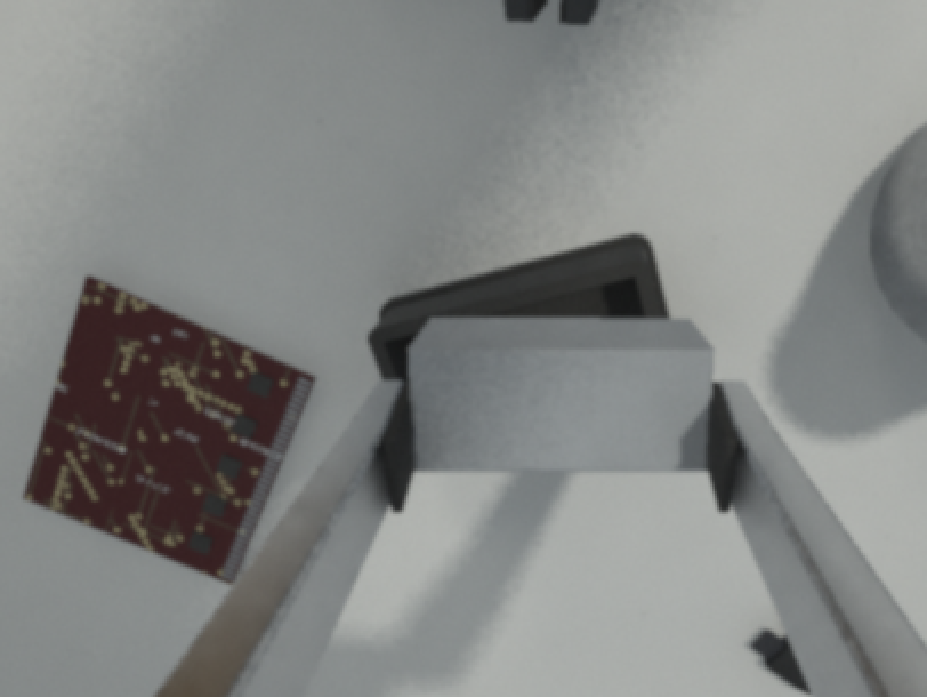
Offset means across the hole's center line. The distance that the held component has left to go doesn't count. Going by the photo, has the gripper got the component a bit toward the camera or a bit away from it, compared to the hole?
A bit toward the camera, 9 mm.
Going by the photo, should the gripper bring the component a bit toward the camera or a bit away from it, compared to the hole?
A bit away from the camera, 9 mm.
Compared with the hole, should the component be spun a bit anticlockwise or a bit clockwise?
anticlockwise
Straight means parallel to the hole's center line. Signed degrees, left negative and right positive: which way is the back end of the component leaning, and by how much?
+2.0°
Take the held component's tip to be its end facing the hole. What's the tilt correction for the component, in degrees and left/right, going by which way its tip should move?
2.0° right
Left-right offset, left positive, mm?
-8 mm
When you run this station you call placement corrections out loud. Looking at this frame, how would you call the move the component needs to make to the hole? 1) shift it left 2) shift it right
1
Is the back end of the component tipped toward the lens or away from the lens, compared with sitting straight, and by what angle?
Toward the lens, 5.4°
